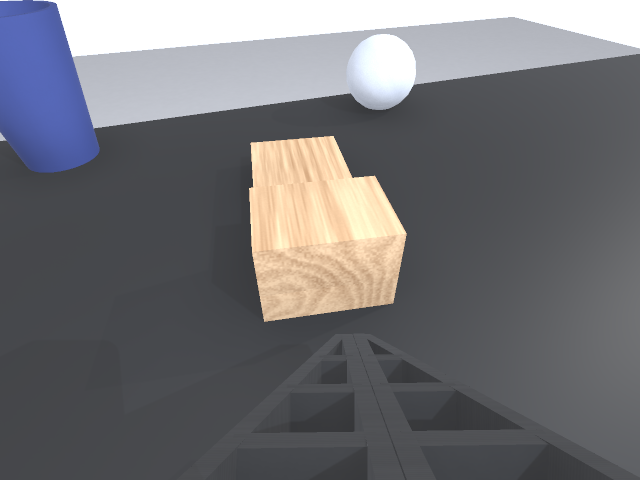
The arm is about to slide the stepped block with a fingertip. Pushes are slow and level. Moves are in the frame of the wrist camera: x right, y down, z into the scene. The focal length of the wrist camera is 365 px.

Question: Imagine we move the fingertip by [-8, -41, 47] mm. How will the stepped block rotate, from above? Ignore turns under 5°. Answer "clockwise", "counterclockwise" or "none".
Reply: none

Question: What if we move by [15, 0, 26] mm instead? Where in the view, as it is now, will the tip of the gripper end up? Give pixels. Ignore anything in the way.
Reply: [384, 334]

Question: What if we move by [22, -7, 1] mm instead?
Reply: [423, 333]
